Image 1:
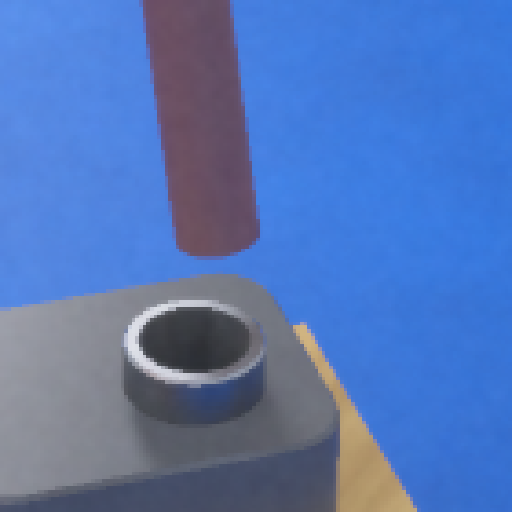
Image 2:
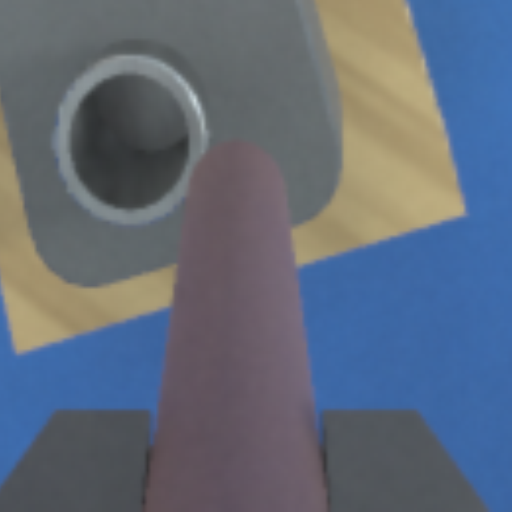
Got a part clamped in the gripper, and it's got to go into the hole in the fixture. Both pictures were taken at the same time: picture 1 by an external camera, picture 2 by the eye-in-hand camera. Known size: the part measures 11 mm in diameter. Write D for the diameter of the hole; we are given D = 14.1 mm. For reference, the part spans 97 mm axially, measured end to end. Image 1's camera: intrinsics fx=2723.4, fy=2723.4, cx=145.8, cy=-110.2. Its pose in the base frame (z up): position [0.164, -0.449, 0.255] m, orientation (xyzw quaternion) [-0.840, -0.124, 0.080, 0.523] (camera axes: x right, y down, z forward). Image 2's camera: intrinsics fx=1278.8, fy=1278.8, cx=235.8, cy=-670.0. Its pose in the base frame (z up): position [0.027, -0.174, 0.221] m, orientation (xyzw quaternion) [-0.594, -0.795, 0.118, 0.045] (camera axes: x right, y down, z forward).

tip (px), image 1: x=217, y=236
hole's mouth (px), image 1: x=194, y=339
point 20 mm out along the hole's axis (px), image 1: x=194, y=202
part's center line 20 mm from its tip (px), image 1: x=198, y=96
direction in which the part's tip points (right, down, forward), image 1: [0.13, 0.92, 0.37]
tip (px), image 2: x=236, y=198
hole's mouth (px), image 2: x=129, y=140
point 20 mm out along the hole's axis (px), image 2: x=99, y=214
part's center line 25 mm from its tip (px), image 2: x=236, y=274
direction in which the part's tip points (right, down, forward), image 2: [0.00, 0.36, 0.93]
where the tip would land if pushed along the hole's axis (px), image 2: x=240, y=174
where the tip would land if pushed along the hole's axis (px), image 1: x=217, y=280

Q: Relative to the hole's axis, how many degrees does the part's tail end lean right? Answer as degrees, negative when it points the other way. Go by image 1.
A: -7

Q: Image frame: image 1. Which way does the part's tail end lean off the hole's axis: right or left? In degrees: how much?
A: 7° left

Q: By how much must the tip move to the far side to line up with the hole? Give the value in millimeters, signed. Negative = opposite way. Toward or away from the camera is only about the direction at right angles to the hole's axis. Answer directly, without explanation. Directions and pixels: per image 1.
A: -13.0

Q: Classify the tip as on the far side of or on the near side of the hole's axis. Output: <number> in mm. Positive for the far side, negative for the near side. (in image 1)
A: 13.0

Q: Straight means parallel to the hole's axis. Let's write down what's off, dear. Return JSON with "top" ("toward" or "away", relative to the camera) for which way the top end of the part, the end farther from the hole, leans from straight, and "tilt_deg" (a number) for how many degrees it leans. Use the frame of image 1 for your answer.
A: {"top": "away", "tilt_deg": 4}

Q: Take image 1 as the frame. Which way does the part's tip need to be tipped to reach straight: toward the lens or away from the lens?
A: Away from the lens, by 4°.

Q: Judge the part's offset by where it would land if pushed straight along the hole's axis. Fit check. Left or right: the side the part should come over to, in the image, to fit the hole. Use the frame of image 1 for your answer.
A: Left

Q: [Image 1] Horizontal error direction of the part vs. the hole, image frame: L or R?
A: R
